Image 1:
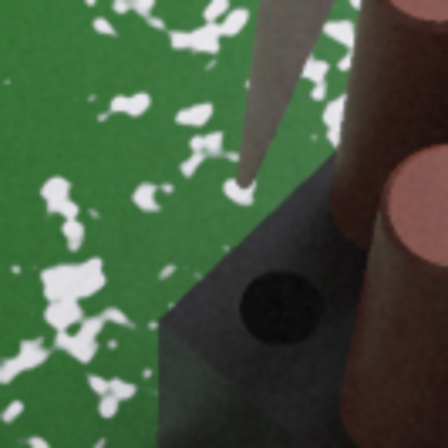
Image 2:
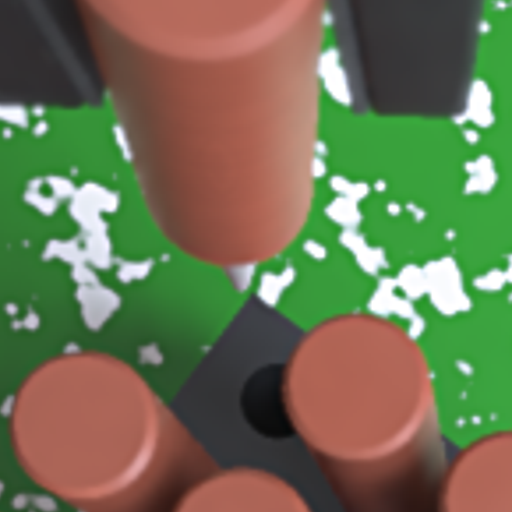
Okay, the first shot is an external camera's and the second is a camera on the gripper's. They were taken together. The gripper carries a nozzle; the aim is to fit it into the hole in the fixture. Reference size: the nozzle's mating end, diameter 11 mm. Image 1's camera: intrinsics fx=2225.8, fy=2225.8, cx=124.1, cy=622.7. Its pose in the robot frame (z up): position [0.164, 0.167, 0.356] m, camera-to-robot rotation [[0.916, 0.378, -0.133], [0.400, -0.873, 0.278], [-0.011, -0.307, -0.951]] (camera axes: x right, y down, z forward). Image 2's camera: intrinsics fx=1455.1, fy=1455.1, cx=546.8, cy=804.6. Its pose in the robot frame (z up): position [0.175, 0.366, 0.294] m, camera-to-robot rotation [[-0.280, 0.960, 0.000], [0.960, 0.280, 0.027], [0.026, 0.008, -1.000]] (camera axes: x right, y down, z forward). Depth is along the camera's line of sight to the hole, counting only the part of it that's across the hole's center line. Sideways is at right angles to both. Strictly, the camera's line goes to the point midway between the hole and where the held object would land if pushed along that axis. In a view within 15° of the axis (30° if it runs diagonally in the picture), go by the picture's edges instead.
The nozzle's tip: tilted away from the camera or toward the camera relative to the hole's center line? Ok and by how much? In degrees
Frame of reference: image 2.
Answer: Away, 10°
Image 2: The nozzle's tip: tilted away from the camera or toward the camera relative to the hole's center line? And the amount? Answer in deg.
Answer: Away, 10°
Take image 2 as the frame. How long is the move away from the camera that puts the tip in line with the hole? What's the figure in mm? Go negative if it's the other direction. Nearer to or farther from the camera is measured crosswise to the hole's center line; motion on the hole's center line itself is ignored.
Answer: -6.1
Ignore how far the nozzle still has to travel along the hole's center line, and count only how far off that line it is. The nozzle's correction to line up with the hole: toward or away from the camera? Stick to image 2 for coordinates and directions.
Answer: Toward
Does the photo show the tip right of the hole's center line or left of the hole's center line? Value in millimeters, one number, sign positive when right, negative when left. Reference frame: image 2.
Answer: 3.8
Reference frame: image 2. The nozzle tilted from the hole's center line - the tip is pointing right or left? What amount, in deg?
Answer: Left, 4°
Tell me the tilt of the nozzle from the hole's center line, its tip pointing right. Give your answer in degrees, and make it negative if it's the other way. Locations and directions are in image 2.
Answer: -4
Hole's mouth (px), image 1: (281,308)
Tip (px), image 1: (243,183)
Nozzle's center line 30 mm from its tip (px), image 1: (285,36)
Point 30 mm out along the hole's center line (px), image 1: (293,212)
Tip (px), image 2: (240,282)
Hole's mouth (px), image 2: (278,401)
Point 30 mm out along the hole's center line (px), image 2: (245,345)
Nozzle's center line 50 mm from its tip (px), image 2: (226,178)
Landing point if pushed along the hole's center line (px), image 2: (280,358)
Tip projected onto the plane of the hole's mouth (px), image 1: (234,300)
